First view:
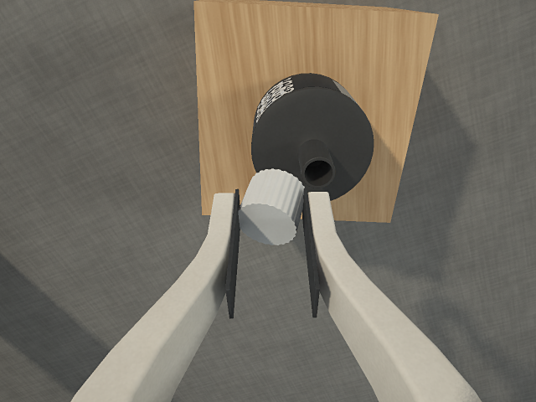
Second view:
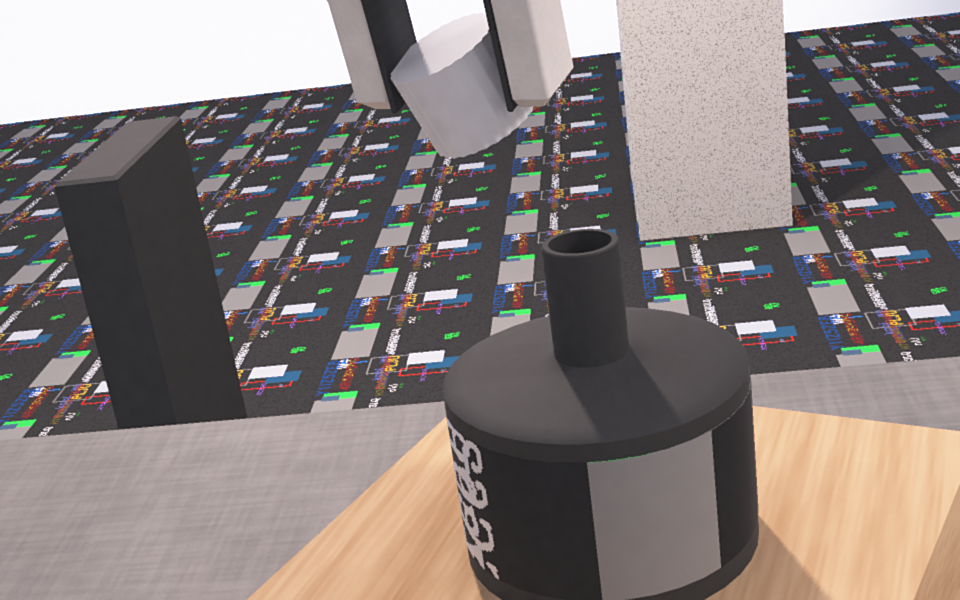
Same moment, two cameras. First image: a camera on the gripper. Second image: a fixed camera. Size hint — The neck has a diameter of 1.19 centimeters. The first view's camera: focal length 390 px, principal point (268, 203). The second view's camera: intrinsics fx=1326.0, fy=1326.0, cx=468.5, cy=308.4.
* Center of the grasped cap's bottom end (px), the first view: (277, 190)
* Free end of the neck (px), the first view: (318, 173)
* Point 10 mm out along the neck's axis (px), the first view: (322, 186)
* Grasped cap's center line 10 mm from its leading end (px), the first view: (269, 214)
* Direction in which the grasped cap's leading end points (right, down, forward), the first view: [0.26, -0.71, 0.66]
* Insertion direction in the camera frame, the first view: [0.00, -0.48, 0.88]
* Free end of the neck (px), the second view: (579, 241)
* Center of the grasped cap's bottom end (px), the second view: (486, 122)
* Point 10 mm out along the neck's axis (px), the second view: (573, 179)
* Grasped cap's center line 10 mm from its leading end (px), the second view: (454, 69)
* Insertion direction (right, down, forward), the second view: [0.13, 0.91, 0.38]
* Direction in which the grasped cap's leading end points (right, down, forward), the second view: [0.49, 0.73, 0.48]
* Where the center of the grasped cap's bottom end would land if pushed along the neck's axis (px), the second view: (500, 232)
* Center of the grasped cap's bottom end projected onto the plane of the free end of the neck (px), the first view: (276, 167)
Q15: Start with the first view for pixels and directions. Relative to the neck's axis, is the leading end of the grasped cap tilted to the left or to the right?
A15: Right
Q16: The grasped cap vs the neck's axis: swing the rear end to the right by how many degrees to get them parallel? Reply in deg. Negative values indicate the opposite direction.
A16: 18
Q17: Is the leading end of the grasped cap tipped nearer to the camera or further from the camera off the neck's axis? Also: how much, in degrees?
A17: 16° nearer
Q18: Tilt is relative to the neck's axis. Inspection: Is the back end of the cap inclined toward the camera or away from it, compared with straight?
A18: The back end is inclined 16° away from the camera.
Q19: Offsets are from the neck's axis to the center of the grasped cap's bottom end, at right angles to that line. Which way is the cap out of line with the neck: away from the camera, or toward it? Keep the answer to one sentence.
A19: It is out of line toward the camera.
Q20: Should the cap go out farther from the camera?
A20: Yes
